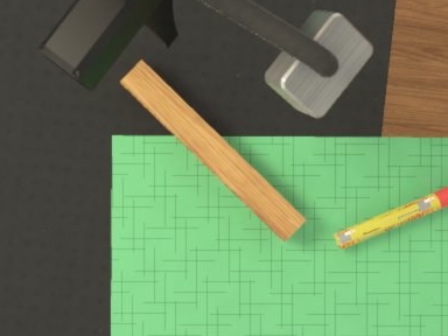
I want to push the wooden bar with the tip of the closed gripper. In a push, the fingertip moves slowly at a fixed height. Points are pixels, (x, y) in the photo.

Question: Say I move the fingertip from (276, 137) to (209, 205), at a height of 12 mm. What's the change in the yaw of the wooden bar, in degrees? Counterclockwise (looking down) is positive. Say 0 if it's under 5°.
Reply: -30
